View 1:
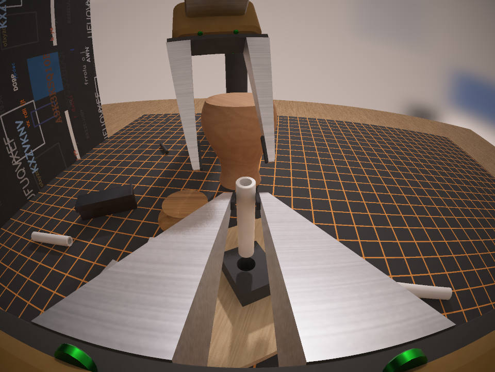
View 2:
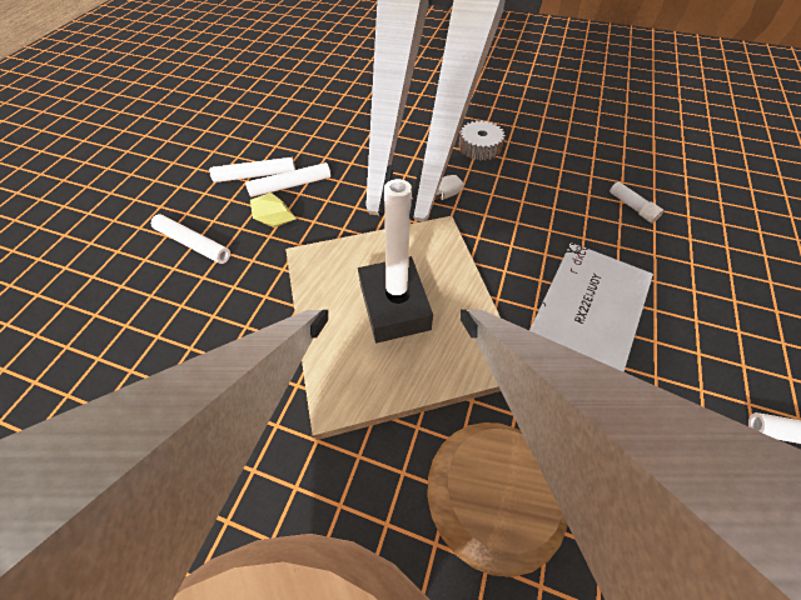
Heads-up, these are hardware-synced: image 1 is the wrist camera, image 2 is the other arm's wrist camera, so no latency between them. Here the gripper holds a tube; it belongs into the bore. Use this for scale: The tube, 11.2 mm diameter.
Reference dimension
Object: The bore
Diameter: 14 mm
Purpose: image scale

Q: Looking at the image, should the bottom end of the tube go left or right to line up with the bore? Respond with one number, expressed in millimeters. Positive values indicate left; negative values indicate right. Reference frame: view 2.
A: -0.7

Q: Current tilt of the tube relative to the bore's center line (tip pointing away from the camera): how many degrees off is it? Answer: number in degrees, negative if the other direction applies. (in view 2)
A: -5

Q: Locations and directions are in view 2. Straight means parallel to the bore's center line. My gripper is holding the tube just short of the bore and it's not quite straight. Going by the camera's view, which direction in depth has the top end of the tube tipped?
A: Away from the camera

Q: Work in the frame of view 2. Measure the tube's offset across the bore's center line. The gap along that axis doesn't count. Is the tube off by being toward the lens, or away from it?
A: Toward the lens, 3.1 mm.

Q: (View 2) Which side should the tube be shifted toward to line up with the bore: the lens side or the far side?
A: the far side
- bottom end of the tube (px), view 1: [246, 251]
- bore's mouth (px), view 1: [246, 263]
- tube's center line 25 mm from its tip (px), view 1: [245, 228]
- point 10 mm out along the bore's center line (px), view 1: [246, 255]
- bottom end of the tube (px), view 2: [396, 286]
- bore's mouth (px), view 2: [398, 293]
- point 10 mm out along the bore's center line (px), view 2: [398, 282]
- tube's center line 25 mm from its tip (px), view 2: [397, 253]
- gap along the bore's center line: 10.3 mm
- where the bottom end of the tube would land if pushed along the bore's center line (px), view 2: [396, 297]
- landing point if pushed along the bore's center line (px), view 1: [246, 260]
